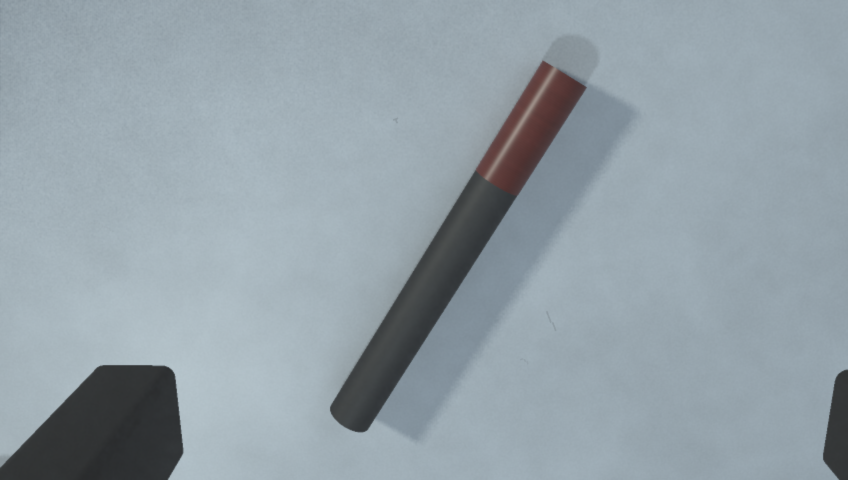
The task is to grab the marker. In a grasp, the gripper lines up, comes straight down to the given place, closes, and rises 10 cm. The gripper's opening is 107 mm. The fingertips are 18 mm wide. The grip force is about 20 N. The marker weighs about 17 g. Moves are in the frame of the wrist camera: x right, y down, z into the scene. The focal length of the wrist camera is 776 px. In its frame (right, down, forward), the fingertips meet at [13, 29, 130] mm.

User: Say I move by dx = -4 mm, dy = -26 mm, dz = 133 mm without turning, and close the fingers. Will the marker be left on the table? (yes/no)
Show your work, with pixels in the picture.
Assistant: Open fingertips: [291, 247] and [607, 247]
Their height above the table: 5 mm
Way in: clear.
The fingers overlap it by 11 mm from their tips.
Width at the pads: 25 mm
Once gripped, the pads press on it head-on.
Weight: about 17 g
Center of mass: [450, 256], 3 mm horizontally from the middle of where it's gripped
The pads can hold that.
Answer: no

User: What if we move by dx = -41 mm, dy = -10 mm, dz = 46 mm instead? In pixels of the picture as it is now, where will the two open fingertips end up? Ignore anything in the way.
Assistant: [65, 321] and [535, 322]

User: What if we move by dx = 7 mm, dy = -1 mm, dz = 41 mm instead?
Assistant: [273, 363] and [759, 365]

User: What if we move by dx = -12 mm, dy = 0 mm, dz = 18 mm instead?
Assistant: [146, 388] and [709, 392]

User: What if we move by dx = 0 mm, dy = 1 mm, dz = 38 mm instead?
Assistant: [237, 373] and [731, 376]
